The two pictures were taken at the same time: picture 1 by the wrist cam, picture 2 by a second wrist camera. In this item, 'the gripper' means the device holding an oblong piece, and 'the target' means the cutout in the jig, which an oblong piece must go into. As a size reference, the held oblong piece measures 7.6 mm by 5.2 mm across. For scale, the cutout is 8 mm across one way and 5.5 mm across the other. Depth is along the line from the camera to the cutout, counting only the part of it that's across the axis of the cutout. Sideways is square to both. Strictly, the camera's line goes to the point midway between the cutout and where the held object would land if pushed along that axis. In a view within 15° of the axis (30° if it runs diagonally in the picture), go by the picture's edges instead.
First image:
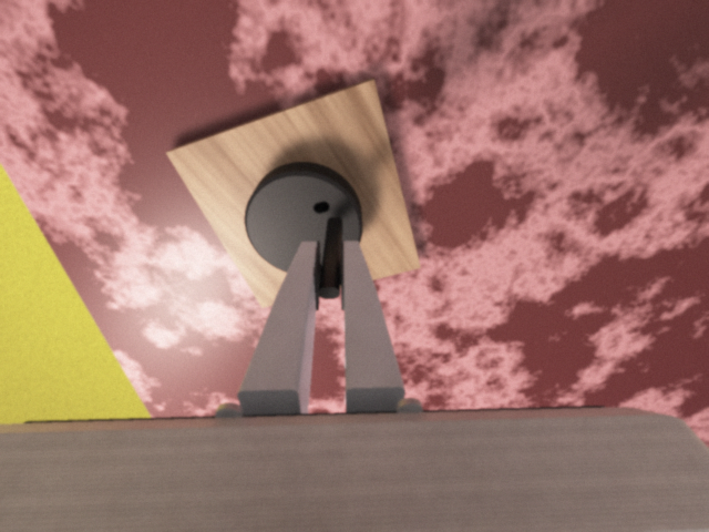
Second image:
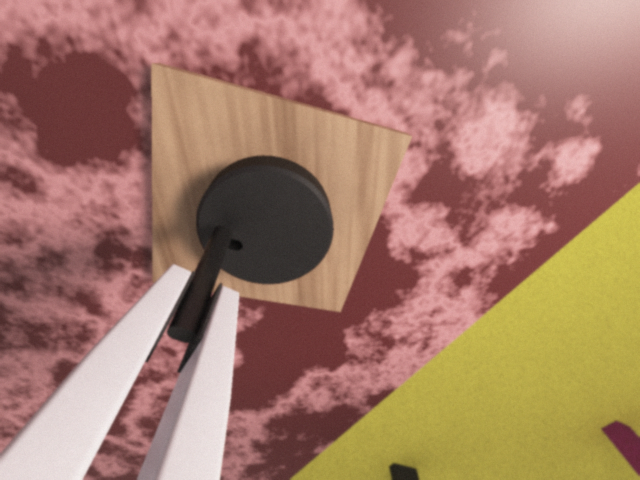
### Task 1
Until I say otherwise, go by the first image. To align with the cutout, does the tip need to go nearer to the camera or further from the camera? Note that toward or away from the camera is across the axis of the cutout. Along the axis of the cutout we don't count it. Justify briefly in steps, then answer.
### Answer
The first image: tip at [335, 222], cutout at [321, 207]
The second image: tip at [223, 232], cutout at [233, 244]
Let g be the gap along the axis, d the offset away from the first image's camera, and s the offset to the right in the first image
s ≈ 7.2 mm
In the first image it looks 5.6 mm out along the axis: 0.43 g + 0.9 d - 0.05 s = 5.6
In the second image it looks -3.7 mm out along the axis: 0.56 g - 0.79 d - 0.26 s = -3.7
Solving: g = 3.6 mm, d = 4.9 mm
Final answer: nearer
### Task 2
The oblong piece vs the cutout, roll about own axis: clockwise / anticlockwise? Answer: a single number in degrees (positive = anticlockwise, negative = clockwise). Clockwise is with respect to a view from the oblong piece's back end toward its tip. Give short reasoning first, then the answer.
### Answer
Across its tip, its midline runs from [327, 222] to [342, 222]
Matched to the cutout, that would run from [327, 224] to [342, 220]
So it's rolled about 18° clockwise
Final answer: -18
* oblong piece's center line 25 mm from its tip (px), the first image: [332, 249]
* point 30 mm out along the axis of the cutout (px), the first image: [316, 239]
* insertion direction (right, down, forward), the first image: [-0.01, -0.57, 0.82]
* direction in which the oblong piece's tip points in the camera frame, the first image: [-0.01, -0.57, 0.82]
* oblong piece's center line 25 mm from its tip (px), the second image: [208, 269]
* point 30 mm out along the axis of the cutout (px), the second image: [218, 290]
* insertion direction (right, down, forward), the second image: [-0.06, -0.52, 0.85]
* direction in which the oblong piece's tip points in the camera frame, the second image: [-0.06, -0.52, 0.85]
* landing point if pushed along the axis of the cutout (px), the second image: [225, 228]
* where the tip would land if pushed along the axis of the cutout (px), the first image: [335, 218]
